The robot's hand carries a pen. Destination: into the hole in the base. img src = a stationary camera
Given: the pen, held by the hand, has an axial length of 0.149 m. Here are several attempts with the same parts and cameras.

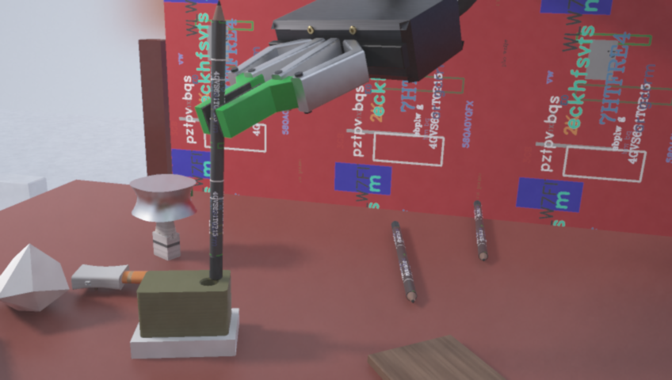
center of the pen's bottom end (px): (215, 278)
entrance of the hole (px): (209, 281)

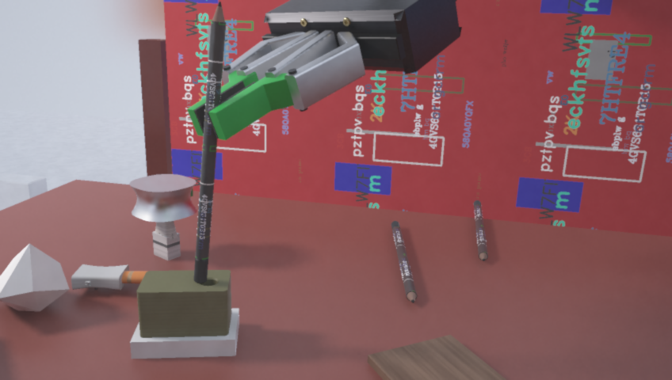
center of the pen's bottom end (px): (200, 281)
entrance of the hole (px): (209, 281)

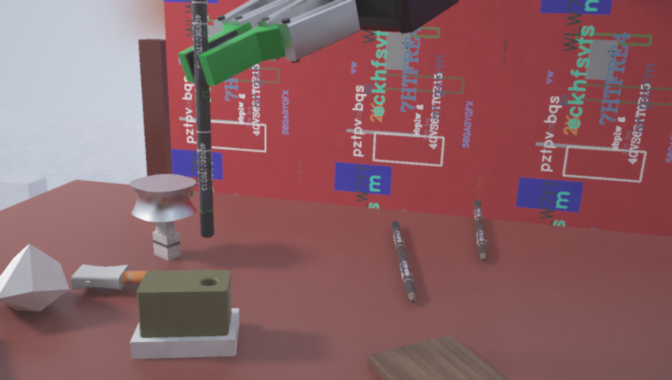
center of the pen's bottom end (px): (207, 236)
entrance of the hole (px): (209, 281)

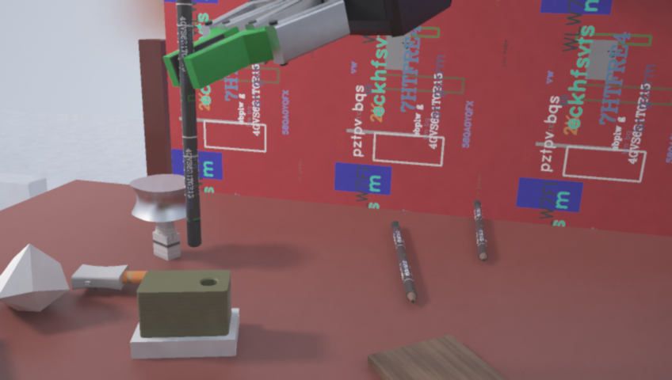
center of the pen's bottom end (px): (194, 245)
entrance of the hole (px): (209, 281)

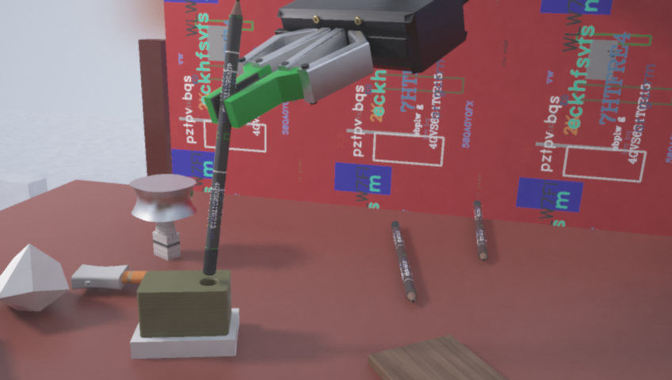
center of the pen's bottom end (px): (209, 274)
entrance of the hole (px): (209, 281)

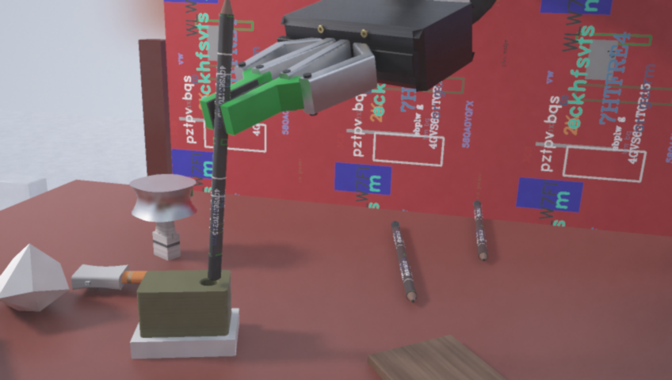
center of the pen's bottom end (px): (214, 278)
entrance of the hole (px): (209, 281)
